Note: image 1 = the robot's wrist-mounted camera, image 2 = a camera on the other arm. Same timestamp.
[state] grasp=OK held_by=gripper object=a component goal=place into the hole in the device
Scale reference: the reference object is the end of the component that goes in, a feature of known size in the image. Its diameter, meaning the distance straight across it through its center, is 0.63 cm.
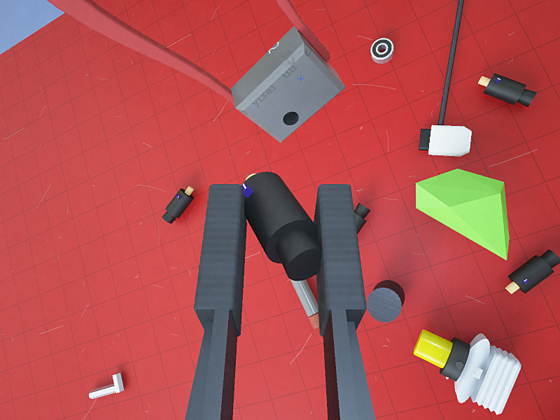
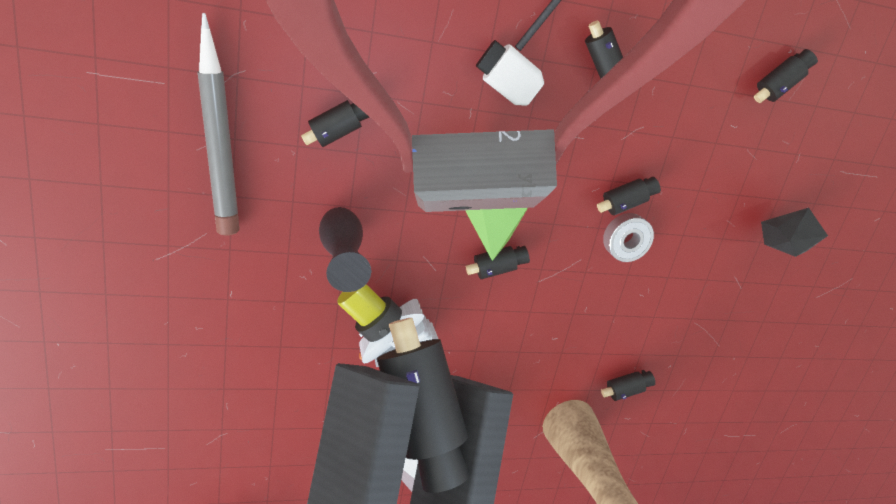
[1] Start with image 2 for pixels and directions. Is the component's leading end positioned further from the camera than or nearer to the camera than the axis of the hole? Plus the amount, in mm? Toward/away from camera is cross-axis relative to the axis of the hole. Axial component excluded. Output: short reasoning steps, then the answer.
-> Image 2: leading end at (400, 320), hole at (460, 208)
Image 1: leading end at (253, 180), hole at (290, 118)
Let g be the gap along the axis, d the offset away from image 2's camera, and s the offset to the right in image 2
s ≈ -16.8 mm
In image 2 it looks 27.5 mm out along the axis: 0.99 g + 0.12 d + 0.01 s = 27.5
In image 1 it looks 14.8 mm out along the axis: 0.61 g + 0.73 d - 0.31 s = 14.8
Solving: g = 29.3 mm, d = -11.4 mm
=> nearer, 11.4 mm
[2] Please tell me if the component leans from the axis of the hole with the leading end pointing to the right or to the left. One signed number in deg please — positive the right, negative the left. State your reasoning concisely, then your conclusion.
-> Leading end at (400, 320)
30 mm back along its center line: (433, 435)
If it were straight, that would be at (405, 441)
The difference has a component of 27.9 px to the right
At about 4.0 px/mm, that's 27.9 / 4.0 = 7.0 mm
Its back end leans asin(7.0 / 30) = 13° that way, so its leading end points to the left
=> -13
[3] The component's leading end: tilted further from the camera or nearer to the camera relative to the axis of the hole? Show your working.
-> If it were straight, the component would be seen about 93° from end-on
It's seen about 95° from end-on
Its back end leans 95 - 93 = 2° further from the camera, so its leading end points nearer to the camera
=> nearer
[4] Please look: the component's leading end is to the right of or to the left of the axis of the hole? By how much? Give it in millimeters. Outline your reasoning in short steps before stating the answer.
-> Leading end at (400, 320), hole at (460, 208)
Gap along the axis ≈ 29.2 mm
Pushed straight in, it lands at (396, 205)
Its miss has a component of 63.8 px to the left
Scale that way ≈ 3.8 px/mm
Offset = 63.8 / 3.8 = 16.8 mm
=> left, 16.8 mm
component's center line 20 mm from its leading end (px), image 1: (275, 215)
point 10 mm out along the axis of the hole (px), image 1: (296, 133)
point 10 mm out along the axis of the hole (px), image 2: (461, 244)
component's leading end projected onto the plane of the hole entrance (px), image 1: (241, 130)
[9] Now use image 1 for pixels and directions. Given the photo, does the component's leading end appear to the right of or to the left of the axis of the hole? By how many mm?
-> left, 20.1 mm
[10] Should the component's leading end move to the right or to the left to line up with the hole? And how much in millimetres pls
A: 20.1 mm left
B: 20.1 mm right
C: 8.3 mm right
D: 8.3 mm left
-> B
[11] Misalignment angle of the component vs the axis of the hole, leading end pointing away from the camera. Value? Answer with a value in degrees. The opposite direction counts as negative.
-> 4
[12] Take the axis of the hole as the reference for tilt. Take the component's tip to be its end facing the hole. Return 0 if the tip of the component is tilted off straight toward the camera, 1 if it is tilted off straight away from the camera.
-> 1
